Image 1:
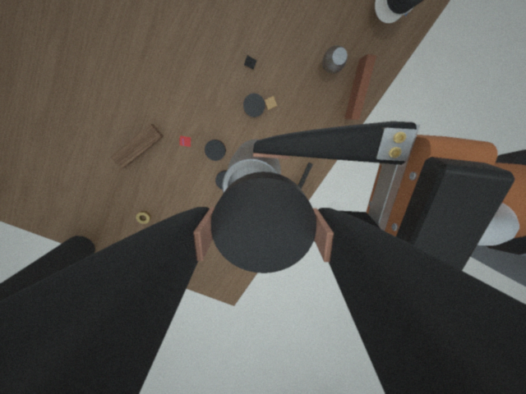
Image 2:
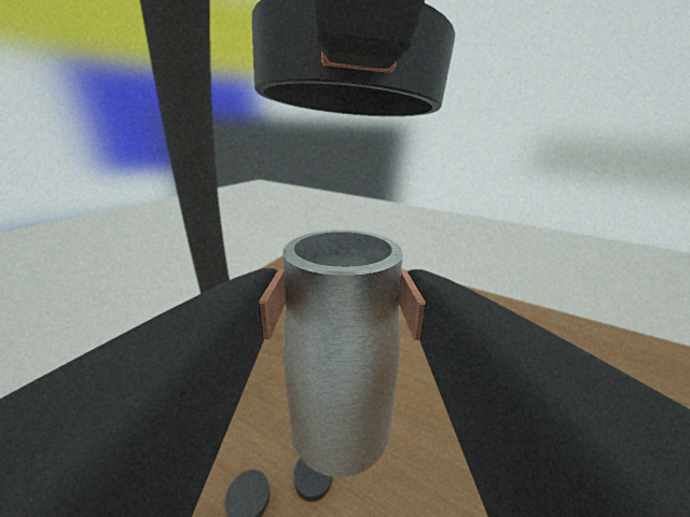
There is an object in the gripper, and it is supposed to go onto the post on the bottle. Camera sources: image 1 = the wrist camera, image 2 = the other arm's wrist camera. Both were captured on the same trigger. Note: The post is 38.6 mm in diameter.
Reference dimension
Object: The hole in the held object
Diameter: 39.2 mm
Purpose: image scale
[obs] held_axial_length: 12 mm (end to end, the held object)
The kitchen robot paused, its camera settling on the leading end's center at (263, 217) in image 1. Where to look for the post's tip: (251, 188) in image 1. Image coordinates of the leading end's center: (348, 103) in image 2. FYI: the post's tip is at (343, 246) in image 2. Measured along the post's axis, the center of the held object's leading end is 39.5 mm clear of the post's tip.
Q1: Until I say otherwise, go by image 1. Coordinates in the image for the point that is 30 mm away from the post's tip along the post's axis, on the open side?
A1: (248, 208)
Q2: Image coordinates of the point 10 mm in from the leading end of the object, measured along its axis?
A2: (263, 226)
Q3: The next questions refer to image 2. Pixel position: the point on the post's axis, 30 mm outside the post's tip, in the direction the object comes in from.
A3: (344, 146)
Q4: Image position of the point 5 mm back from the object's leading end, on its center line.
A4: (350, 79)
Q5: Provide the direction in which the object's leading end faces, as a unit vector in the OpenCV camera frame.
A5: [-0.08, 0.92, 0.39]
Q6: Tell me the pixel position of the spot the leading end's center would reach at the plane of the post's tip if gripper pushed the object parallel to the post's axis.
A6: (345, 255)
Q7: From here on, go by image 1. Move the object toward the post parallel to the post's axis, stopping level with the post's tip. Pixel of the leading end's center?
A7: (263, 188)
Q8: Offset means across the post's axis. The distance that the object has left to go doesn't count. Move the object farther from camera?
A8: Yes
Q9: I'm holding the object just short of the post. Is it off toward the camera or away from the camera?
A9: It's off toward the camera.
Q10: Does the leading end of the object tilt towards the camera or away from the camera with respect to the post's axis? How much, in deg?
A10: 4° away
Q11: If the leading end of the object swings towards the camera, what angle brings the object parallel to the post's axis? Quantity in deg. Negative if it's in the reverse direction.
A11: 4
